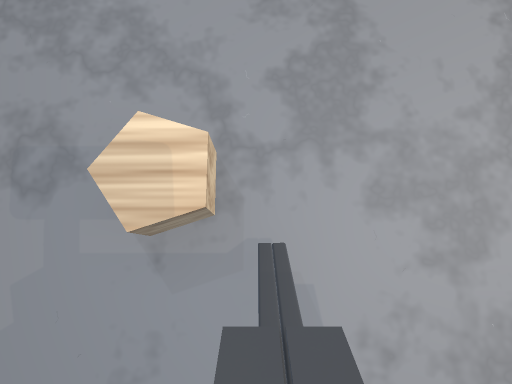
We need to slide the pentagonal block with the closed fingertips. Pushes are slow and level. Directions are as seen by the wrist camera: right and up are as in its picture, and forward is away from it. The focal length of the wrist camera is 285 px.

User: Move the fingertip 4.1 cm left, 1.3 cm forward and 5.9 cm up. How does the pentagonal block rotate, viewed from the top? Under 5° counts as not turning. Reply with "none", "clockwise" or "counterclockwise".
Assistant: counterclockwise
